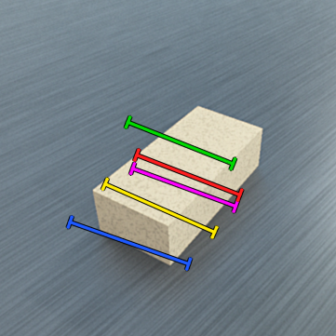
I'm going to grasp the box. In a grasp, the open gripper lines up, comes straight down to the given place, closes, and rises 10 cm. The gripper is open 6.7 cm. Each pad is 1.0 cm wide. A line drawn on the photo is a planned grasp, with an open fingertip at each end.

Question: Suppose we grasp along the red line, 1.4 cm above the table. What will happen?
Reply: It's held firmly, and lifts cleanly.
